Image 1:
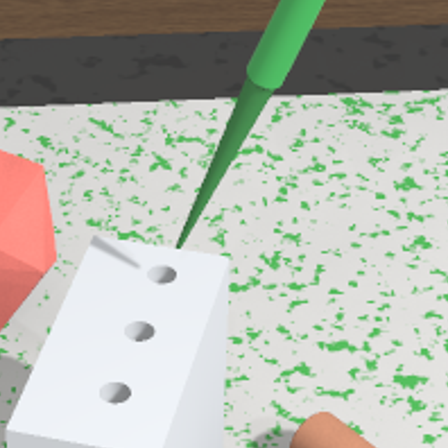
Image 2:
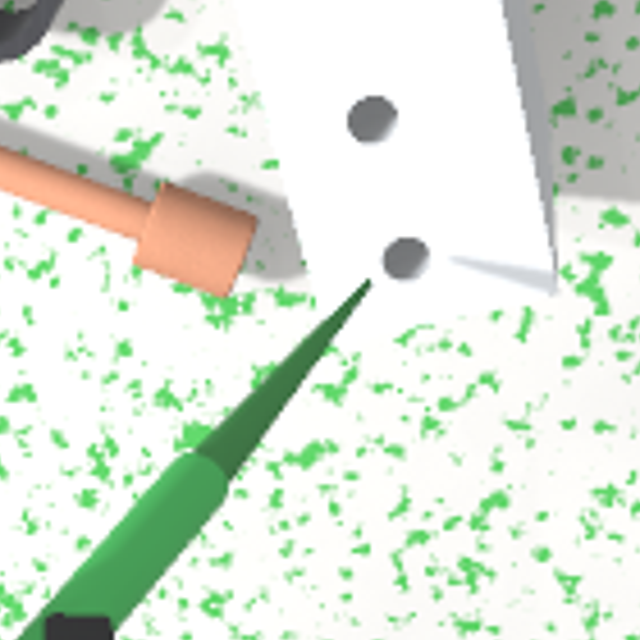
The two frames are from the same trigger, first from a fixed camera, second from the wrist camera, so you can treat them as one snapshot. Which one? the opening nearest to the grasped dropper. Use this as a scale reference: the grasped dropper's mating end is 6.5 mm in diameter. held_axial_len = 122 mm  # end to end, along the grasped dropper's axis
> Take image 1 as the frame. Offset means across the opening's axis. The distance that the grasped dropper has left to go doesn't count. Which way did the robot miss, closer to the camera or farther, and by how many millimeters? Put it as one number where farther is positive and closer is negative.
-3.4 mm
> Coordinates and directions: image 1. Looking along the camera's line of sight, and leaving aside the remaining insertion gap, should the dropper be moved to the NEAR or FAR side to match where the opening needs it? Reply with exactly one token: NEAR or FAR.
FAR
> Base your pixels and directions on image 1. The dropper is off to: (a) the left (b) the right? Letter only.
b
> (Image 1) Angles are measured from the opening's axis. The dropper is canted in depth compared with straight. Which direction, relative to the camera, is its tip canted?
Away from the camera
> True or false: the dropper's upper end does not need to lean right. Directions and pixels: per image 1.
true
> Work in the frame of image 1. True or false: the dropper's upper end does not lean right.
false
